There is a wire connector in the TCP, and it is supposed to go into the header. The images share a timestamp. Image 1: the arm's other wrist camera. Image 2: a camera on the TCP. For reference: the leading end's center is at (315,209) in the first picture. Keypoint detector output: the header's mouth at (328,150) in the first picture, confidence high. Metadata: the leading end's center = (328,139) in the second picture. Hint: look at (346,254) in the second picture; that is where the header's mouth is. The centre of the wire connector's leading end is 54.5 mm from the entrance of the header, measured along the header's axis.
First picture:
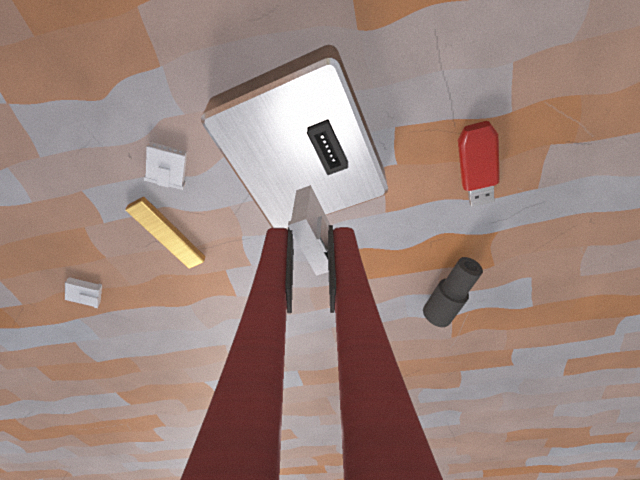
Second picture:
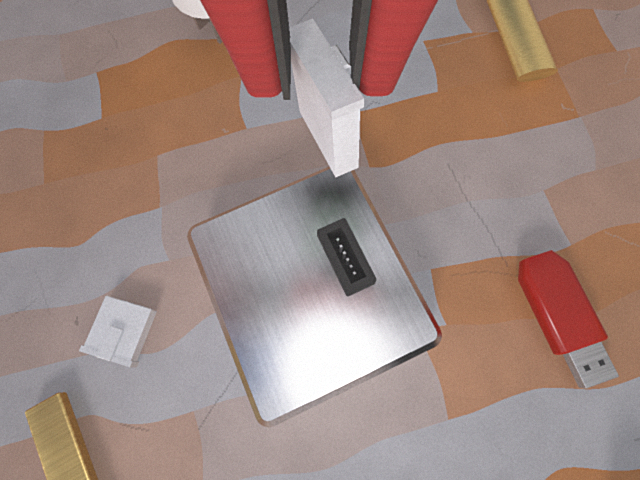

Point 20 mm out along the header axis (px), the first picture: (328,176)
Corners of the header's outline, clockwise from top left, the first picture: (313,135), (325,130), (341,165), (330,169)
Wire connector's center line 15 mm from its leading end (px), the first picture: (312,237)
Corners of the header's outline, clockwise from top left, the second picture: (326,233), (341,227), (366,276), (351,283)
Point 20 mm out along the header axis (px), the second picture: (348,235)
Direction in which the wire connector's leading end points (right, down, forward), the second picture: [0.07, 0.39, 0.92]
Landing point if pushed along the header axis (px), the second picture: (330,226)
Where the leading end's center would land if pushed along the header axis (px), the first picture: (317,129)

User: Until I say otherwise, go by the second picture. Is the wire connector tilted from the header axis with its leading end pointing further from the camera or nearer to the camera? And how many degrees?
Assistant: Nearer, 5 degrees

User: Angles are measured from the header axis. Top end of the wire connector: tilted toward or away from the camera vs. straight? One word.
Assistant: away

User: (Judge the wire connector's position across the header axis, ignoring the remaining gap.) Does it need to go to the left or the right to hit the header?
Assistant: right

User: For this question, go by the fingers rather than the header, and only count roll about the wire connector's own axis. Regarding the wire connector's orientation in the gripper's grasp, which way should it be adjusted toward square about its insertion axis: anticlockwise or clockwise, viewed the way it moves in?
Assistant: Clockwise

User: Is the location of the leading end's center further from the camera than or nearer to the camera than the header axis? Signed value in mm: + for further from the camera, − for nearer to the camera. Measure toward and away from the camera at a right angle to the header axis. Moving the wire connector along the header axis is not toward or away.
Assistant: 10

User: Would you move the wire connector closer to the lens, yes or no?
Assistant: Yes
